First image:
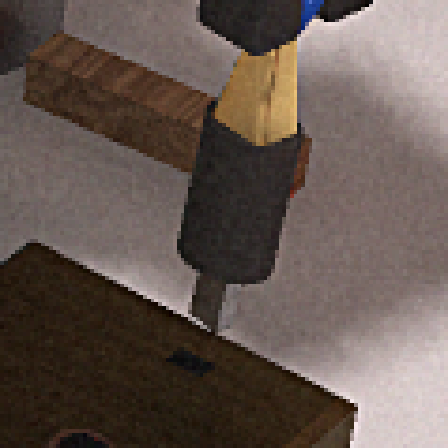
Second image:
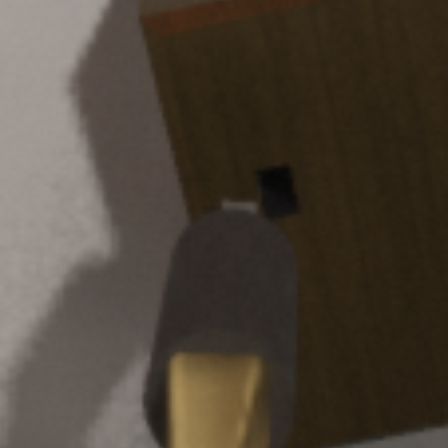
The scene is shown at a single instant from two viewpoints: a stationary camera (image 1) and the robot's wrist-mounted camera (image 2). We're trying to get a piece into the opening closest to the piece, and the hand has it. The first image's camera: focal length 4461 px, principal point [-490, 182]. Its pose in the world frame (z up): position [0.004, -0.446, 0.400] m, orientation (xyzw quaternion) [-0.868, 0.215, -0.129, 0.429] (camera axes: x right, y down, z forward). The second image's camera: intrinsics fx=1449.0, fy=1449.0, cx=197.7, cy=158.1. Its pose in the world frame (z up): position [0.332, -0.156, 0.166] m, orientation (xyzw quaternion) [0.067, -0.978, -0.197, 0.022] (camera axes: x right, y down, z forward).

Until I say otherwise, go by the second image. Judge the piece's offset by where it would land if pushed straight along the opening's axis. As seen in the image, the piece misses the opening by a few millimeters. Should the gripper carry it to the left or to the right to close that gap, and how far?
To the right, 4.1 mm
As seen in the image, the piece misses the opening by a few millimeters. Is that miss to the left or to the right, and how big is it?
To the left, 4.1 mm
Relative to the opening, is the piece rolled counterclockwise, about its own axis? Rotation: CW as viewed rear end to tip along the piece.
No
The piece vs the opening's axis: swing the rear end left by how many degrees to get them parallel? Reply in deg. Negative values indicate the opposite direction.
-5
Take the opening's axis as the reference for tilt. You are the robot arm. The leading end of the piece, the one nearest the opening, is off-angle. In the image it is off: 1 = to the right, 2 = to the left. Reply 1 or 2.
1
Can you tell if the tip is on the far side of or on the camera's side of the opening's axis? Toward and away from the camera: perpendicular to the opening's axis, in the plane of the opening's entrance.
Far side
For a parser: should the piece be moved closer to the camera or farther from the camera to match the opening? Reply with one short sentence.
It should be moved closer to the camera.
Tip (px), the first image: [210, 320]
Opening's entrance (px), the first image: [190, 362]
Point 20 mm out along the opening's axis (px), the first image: [211, 242]
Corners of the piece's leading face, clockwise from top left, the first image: [188, 314], [205, 307], [232, 326], [215, 333]
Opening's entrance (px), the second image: [277, 192]
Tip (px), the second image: [239, 224]
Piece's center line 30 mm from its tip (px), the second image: [219, 399]
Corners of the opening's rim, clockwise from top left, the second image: [254, 171], [289, 163], [300, 213], [265, 221]
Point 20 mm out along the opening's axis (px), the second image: [293, 288]
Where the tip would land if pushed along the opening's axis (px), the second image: [237, 204]
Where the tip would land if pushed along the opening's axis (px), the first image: [206, 347]
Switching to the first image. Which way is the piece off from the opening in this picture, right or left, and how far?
Right, 1.6 mm
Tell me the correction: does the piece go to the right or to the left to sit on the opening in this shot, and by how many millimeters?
To the left, 1.6 millimeters
